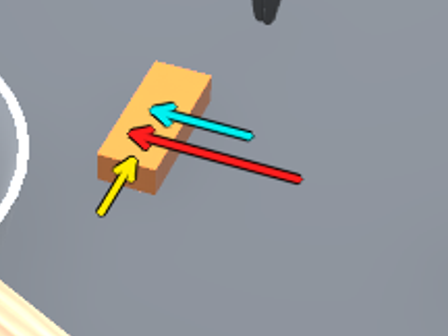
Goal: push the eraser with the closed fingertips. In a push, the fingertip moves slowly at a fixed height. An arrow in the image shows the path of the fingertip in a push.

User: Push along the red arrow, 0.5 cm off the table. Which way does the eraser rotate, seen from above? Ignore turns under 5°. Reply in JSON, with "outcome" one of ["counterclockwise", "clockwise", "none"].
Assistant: {"outcome": "clockwise"}
